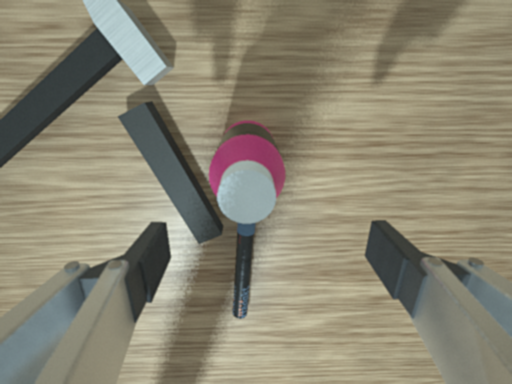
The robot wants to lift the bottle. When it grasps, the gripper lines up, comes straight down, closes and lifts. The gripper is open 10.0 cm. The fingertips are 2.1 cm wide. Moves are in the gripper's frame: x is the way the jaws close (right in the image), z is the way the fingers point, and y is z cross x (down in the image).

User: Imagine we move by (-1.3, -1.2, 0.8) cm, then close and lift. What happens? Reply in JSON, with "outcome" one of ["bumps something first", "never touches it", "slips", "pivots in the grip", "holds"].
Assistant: {"outcome": "holds"}

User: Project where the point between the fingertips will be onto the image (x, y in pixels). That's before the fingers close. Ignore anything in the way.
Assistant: (243, 211)

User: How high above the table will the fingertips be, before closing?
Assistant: 9.5 cm
